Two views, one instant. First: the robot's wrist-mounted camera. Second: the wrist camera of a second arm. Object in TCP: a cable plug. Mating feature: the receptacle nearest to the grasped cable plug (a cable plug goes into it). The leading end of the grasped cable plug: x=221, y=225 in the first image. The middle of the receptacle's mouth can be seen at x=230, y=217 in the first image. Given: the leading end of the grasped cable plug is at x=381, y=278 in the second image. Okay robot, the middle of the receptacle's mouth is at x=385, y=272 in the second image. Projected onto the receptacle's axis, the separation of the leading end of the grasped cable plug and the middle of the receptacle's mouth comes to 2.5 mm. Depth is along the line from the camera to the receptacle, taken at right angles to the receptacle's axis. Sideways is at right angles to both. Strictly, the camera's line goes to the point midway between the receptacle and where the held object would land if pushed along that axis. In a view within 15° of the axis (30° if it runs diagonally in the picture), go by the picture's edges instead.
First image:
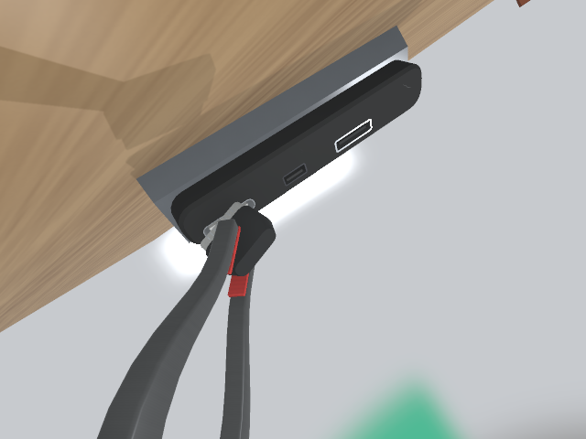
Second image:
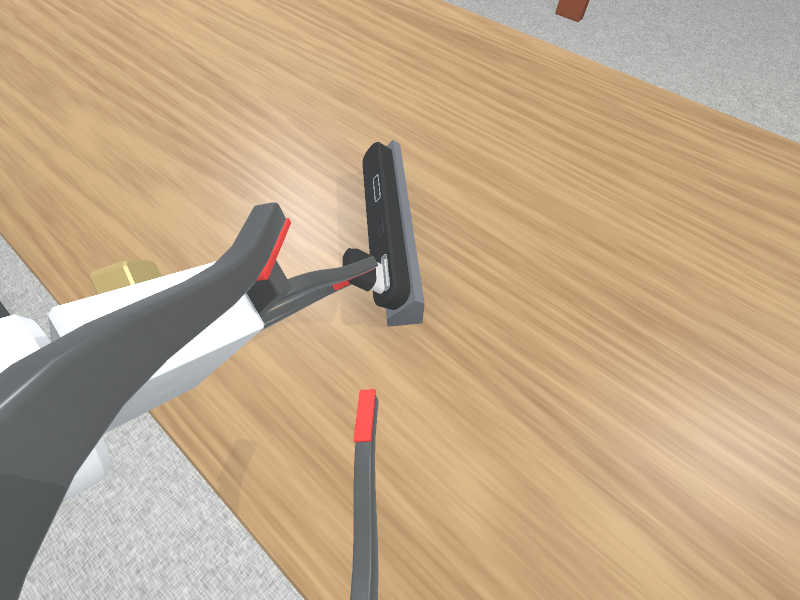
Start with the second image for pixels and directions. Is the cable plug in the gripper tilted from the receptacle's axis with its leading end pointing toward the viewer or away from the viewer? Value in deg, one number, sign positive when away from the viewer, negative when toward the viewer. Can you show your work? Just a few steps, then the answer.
If it were straight, the cable plug would be seen about 58° from end-on
It's seen about 66° from end-on
Its tail end leans 66 - 58 = 8° away from the viewer, so its leading end points toward the viewer
Final answer: -8

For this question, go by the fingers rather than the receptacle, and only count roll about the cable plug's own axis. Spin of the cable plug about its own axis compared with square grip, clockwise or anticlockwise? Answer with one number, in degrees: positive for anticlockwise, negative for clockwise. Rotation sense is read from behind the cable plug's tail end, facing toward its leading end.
16

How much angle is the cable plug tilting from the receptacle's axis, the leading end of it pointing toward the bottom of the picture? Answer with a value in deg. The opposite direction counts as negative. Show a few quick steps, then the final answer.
Leading end at x=381, y=278
20 mm back along its center line: x=355, y=266
If it were straight, that would be at x=355, y=270
The difference has a component of 4.0 px toward the top of the picture
At about 1.6 px/mm, that's 4.0 / 1.6 = 2.5 mm
Its tail end leans asin(2.5 / 20) = 7° that way, so its leading end points toward the bottom of the picture
Final answer: 7

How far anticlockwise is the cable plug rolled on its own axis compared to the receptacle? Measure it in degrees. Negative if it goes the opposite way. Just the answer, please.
12

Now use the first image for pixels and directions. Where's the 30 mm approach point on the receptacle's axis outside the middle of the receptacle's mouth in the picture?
x=260, y=257

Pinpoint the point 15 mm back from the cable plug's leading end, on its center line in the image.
x=239, y=239

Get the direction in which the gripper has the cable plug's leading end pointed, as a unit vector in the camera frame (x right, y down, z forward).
[-0.67, -0.40, 0.63]

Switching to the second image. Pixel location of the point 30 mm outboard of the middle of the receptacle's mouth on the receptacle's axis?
x=346, y=258

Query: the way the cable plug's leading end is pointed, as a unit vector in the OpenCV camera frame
[0.80, 0.37, 0.47]

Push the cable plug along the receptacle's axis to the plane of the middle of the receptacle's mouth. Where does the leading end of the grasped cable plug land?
x=384, y=279

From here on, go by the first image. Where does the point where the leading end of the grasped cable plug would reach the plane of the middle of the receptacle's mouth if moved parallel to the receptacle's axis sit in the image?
x=219, y=222
